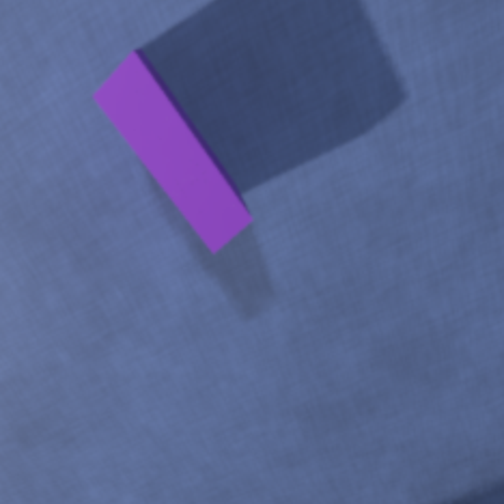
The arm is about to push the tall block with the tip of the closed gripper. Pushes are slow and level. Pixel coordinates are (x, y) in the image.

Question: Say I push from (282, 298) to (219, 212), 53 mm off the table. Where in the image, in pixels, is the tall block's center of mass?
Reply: (175, 147)

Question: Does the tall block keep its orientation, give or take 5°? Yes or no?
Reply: Yes
